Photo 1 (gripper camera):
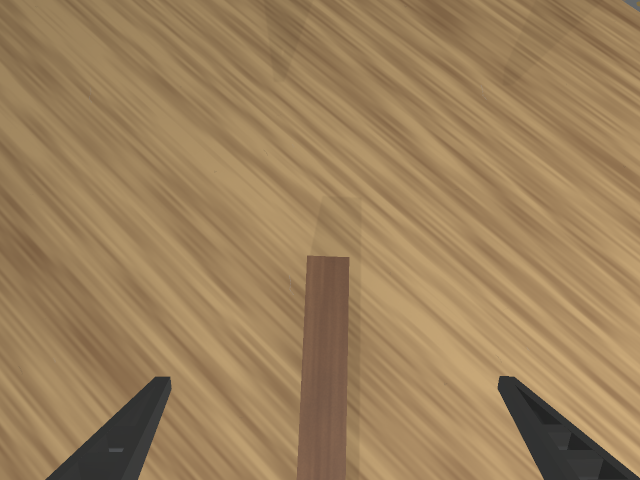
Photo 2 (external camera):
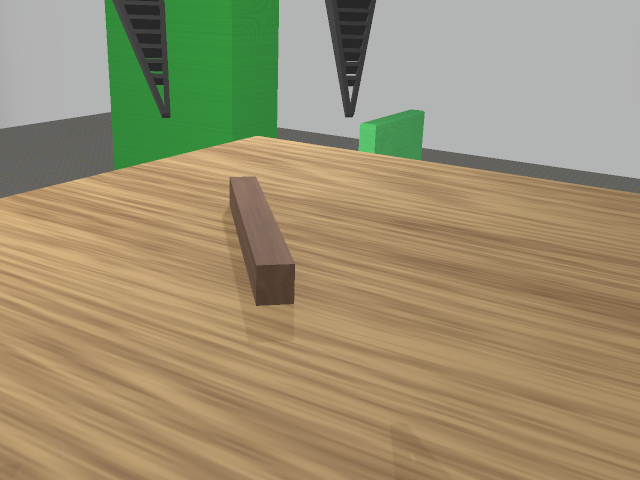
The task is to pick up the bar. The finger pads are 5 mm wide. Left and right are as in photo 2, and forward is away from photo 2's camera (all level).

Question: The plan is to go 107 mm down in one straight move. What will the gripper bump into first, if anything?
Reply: The table
